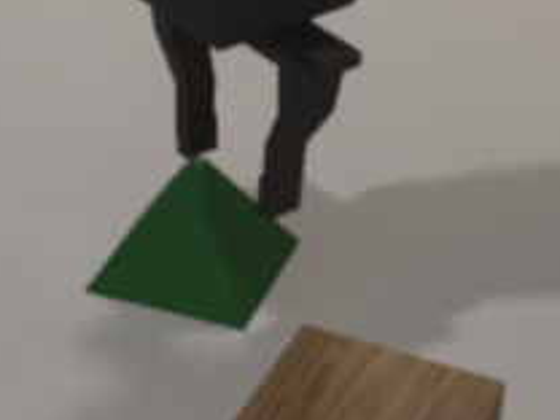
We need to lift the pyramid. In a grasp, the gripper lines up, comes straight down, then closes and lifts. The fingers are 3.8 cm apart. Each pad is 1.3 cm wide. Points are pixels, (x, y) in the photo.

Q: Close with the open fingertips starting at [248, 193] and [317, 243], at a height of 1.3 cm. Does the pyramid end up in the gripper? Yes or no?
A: No
